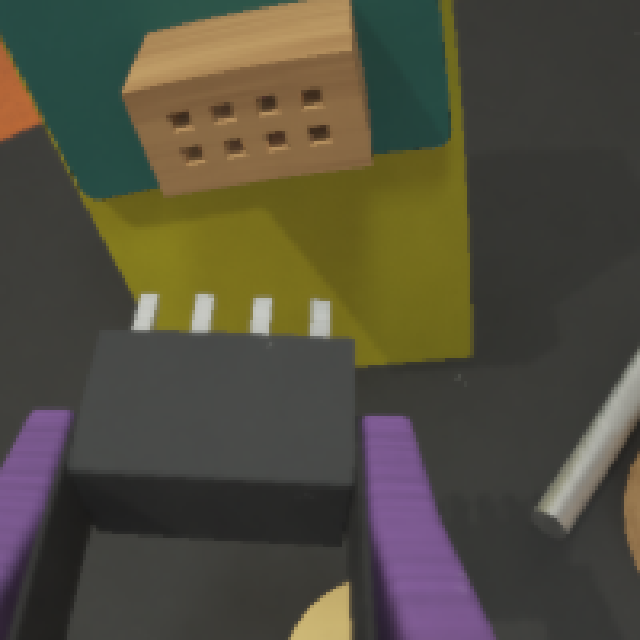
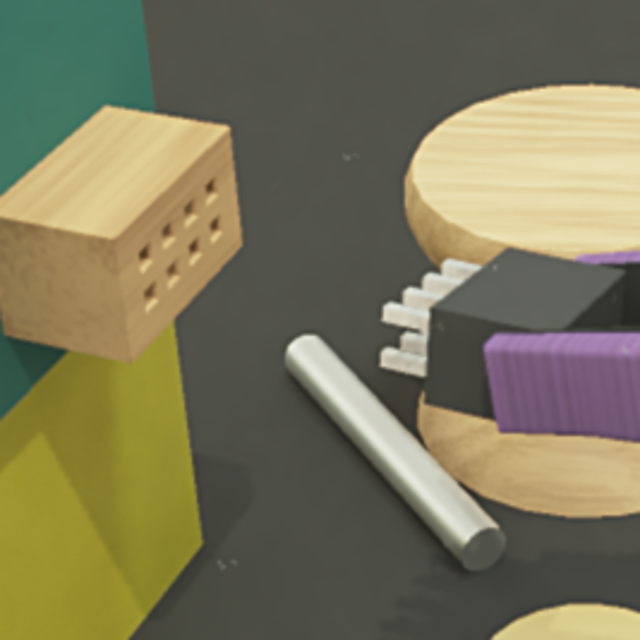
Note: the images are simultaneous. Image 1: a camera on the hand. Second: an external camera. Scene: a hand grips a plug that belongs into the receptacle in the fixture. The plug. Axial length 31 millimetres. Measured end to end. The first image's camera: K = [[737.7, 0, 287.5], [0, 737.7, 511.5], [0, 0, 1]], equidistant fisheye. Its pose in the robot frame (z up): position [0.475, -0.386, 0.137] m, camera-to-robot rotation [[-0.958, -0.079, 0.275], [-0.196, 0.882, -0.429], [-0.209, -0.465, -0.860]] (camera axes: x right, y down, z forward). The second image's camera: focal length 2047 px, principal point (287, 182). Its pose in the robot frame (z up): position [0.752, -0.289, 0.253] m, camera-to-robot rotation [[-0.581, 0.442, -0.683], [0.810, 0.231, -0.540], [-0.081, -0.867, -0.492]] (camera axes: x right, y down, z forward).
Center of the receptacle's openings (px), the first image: (250, 127)
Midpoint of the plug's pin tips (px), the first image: (236, 320)
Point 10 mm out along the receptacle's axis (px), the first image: (245, 157)
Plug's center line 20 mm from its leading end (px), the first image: (221, 436)
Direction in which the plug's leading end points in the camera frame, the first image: [0.06, -0.89, 0.45]
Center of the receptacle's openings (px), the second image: (182, 242)
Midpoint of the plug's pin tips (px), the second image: (415, 311)
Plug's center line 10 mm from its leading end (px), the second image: (469, 323)
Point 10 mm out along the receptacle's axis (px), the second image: (231, 251)
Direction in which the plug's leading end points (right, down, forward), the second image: [-0.88, -0.18, 0.43]
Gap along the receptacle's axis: 44.6 mm
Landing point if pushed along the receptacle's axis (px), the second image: (185, 265)
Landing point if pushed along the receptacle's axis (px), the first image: (256, 148)
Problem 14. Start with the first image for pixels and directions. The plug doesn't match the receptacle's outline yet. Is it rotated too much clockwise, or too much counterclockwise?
It's rotated too much clockwise.
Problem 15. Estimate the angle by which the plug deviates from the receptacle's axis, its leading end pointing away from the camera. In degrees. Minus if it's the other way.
-1.1
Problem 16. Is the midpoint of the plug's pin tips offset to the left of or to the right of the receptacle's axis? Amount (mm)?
1.8 mm right
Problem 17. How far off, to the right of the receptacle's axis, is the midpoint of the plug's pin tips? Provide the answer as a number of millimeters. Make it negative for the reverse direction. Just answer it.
1.8
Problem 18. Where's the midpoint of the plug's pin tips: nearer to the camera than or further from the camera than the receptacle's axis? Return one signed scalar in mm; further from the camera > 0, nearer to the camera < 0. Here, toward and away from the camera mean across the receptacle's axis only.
4.6
